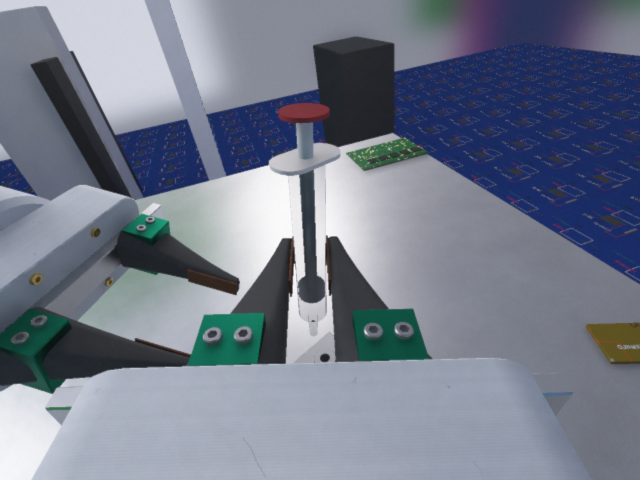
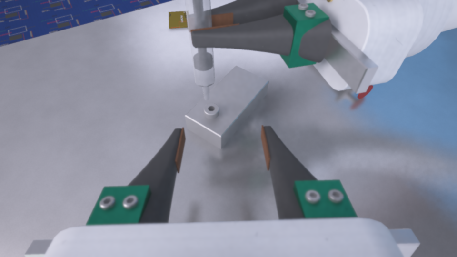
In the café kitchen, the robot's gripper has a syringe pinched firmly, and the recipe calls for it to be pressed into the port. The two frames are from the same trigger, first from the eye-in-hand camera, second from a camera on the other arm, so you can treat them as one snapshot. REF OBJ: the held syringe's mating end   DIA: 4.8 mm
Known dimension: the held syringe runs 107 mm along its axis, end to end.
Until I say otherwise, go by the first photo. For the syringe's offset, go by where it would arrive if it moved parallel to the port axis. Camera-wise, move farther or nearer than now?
Nearer

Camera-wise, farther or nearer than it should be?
Farther
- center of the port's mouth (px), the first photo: (324, 357)
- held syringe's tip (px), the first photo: (313, 333)
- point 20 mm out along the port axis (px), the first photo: (319, 333)
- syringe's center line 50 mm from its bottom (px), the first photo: (310, 254)
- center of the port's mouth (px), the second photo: (211, 108)
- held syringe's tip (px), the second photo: (206, 98)
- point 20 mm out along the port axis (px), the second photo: (210, 90)
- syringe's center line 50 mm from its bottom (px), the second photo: (200, 31)
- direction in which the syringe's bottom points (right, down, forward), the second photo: [0.01, 0.67, 0.74]
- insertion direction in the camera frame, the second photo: [-0.02, 0.58, 0.81]
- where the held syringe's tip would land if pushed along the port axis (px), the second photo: (207, 112)
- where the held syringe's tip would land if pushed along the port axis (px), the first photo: (318, 352)

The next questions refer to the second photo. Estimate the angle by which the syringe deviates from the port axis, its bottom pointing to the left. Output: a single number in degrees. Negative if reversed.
-1

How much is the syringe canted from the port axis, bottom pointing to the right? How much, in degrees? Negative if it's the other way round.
+1
